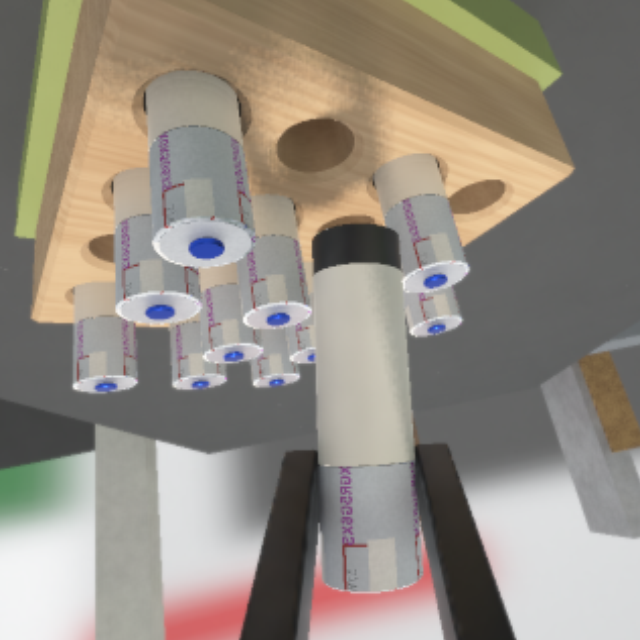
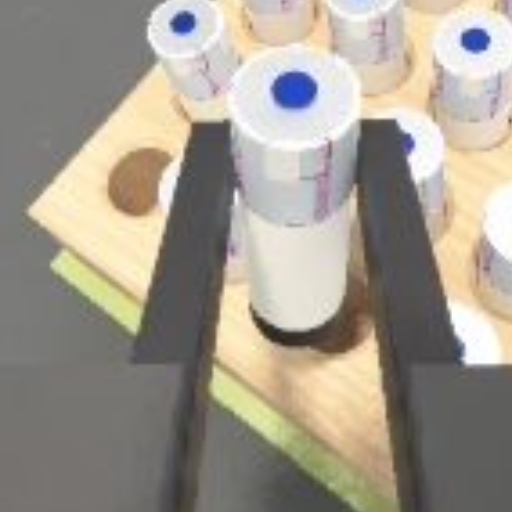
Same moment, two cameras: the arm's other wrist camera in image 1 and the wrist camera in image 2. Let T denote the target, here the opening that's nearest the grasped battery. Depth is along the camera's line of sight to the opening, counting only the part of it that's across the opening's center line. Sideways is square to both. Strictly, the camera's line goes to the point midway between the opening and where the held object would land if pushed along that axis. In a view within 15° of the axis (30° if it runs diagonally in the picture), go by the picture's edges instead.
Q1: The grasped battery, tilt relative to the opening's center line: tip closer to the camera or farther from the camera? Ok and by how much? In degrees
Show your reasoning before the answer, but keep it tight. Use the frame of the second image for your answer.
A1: Tip at x=295, y=304
50 mm back along its center line: x=294, y=156
If it were straight, that would be at x=244, y=201
The difference has a component of 24.4 px farther from the camera
At about 6.04 px/mm, that's 24.4 / 6.04 = 4.0 mm
Its tail end leans asin(4.0 / 50) = 5° that way, so its tip points closer to the camera
Answer: closer, 5°
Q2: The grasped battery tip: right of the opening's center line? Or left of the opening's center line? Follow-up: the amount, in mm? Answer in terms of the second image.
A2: left, 6.7 mm
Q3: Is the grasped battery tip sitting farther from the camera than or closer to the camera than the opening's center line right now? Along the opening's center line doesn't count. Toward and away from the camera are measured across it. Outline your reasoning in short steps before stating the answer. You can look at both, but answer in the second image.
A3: The second image: tip at x=295, y=304, opening at x=332, y=308
The first image: tip at x=355, y=238, opening at x=317, y=153
Let g be the gap along the axis, d the offset away from the second image's camera, and s the offset to the right in the second image
s ≈ -6.7 mm
In the second image it looks 3.3 mm out along the axis: 0.31 g + 0.95 d + 0.05 s = 3.3
In the first image it looks 18.2 mm out along the axis: 0.78 g + 0.59 d + 0.22 s = 18.2
Solving: g = 29.6 mm, d = -5.8 mm
Answer: closer
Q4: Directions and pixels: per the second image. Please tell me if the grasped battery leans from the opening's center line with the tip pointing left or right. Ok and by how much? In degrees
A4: left, 11°
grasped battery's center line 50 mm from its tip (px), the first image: x=368, y=489
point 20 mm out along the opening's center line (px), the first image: x=331, y=222
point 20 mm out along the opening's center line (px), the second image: x=321, y=280
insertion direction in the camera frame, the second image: [0.16, 0.50, 0.85]
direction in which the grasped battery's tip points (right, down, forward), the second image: [0.02, 0.63, 0.78]
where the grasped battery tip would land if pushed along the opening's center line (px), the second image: x=315, y=343
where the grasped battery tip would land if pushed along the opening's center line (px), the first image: x=331, y=128
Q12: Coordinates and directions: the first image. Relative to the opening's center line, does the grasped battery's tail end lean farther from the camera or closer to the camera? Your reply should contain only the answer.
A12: farther
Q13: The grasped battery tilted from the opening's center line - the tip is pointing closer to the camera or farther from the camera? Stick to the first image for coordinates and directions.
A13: closer
